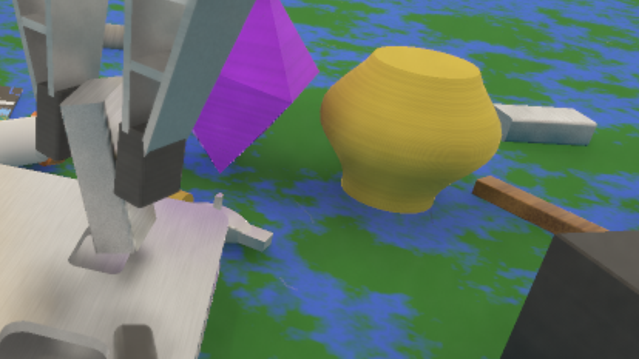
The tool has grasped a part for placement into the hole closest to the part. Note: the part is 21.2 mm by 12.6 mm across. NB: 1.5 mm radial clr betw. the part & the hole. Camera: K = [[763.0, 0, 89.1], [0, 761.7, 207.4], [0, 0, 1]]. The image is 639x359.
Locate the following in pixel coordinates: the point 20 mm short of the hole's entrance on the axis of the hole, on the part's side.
[110, 186]
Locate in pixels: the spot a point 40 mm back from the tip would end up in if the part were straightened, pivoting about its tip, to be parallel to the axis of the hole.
[142, 103]
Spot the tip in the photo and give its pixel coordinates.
[126, 234]
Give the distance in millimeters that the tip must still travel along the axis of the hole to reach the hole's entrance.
4.3 mm
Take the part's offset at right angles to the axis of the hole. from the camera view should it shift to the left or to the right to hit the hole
to the left
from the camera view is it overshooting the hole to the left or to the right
to the right
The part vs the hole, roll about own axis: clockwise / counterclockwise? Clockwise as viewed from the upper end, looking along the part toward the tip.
clockwise
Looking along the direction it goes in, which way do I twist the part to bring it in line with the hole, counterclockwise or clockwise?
Twist it 5° counterclockwise.
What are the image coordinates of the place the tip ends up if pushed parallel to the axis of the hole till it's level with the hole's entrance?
[125, 247]
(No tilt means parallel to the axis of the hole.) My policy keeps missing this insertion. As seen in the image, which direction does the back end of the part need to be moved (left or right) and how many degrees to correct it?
Right, 17 degrees
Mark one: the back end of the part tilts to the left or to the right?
left
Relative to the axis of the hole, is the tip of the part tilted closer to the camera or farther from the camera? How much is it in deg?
closer, 2 deg
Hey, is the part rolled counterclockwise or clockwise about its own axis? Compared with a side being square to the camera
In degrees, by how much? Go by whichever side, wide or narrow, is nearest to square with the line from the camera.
clockwise, 25 deg
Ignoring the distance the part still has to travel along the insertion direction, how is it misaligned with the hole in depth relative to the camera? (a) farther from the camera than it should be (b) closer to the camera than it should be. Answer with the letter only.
a
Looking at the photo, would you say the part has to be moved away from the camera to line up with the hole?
No
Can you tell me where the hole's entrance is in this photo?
[103, 248]
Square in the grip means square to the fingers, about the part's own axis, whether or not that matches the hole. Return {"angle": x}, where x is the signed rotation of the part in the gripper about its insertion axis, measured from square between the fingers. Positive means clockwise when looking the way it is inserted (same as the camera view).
{"angle": -28}
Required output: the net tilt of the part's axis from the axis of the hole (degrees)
17 deg
